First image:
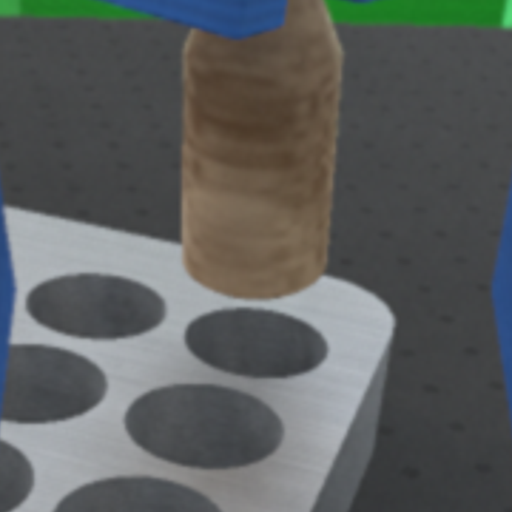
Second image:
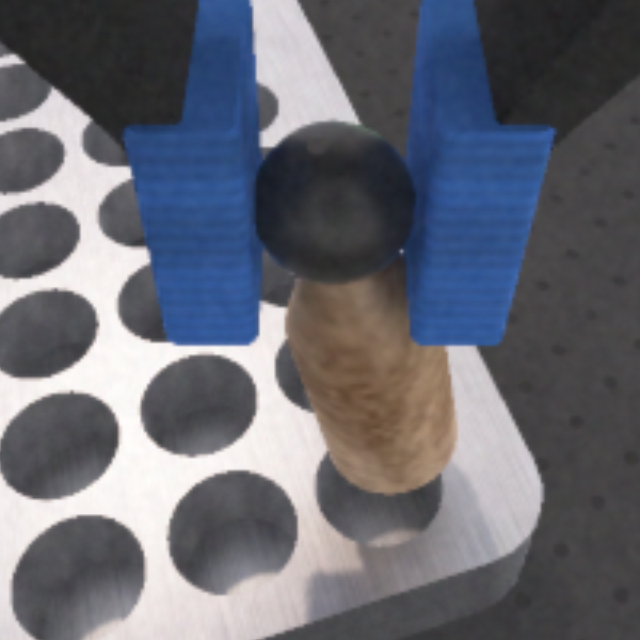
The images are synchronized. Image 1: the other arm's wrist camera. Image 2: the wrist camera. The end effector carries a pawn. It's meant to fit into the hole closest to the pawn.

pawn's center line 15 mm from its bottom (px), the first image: [258, 152]
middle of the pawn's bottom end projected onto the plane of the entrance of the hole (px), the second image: [390, 466]
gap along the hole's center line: 9.3 mm
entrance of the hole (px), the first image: [256, 341]
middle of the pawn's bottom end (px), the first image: [253, 261]
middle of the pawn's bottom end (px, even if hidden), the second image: [391, 433]
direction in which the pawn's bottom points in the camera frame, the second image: [0.18, 0.62, 0.76]
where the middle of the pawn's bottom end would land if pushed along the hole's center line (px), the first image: [246, 329]
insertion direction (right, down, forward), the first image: [-0.09, 0.87, 0.49]
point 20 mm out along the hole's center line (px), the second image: [379, 410]
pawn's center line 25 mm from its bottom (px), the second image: [365, 328]
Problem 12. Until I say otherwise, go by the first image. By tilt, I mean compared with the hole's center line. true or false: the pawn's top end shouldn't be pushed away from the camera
false
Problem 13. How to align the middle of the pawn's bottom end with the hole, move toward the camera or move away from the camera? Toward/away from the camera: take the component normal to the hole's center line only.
toward
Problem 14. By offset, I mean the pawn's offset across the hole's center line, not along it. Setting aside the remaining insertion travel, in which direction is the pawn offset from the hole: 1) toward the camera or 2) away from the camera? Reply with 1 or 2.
2
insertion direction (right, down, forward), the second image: [0.04, 0.64, 0.76]
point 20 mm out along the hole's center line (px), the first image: [273, 191]
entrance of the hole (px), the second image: [378, 484]
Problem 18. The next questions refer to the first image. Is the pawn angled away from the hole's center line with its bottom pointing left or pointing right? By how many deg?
3° right
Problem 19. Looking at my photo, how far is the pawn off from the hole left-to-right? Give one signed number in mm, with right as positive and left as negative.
-1.4 mm
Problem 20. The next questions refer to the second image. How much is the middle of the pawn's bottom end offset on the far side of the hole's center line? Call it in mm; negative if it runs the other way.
2.8
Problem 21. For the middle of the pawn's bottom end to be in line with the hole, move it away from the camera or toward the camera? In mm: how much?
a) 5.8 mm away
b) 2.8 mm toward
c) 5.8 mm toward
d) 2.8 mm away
b
